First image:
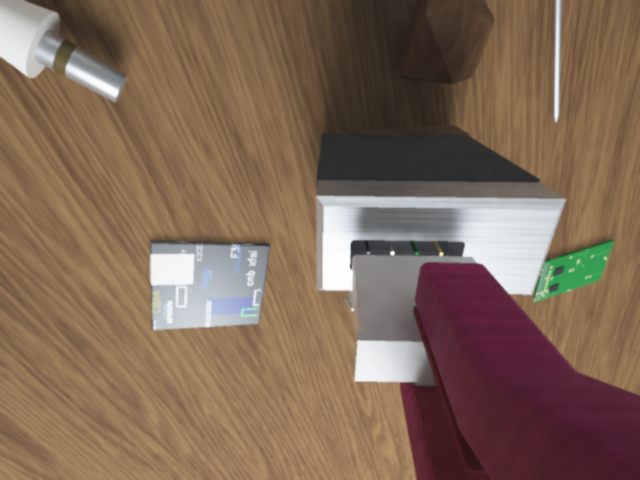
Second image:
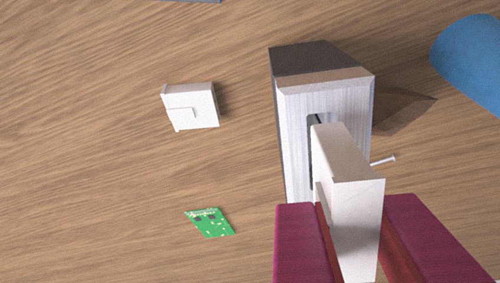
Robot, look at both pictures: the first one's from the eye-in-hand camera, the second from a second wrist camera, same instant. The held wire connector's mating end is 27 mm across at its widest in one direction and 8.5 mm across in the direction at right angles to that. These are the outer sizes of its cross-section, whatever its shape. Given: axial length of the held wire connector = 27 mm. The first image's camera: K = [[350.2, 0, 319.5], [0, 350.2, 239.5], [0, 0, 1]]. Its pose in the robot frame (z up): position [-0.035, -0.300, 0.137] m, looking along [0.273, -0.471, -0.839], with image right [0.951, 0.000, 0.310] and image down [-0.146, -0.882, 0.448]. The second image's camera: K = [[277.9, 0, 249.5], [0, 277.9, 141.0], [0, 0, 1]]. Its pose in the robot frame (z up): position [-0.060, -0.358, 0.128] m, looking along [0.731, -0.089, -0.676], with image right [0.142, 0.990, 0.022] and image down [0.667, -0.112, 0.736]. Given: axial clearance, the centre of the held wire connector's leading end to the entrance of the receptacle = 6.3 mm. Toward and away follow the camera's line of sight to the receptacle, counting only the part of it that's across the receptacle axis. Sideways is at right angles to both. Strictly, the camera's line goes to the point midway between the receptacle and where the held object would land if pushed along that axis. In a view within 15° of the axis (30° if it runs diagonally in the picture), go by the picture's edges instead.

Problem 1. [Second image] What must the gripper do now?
It's lined up and straight, so guide it straight in.

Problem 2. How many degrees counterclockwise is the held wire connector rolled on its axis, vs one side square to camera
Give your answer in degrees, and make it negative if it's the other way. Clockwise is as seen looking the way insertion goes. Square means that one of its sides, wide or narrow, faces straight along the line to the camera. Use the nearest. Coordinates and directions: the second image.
-17
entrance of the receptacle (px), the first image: (405, 256)
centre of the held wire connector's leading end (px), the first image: (411, 271)
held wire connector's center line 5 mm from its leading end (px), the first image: (415, 283)
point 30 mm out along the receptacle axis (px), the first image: (438, 347)
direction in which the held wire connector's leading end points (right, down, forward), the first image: [0.03, -0.47, 0.88]
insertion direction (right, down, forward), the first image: [0.03, -0.47, 0.88]
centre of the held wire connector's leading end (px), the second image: (327, 165)
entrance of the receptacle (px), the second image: (322, 153)
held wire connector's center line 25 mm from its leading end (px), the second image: (353, 230)
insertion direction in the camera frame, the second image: [0.03, -0.46, 0.89]
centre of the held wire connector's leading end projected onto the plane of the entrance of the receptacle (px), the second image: (322, 154)
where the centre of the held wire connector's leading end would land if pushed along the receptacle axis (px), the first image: (405, 256)

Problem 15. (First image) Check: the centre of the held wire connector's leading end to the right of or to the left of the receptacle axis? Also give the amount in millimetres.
0 mm
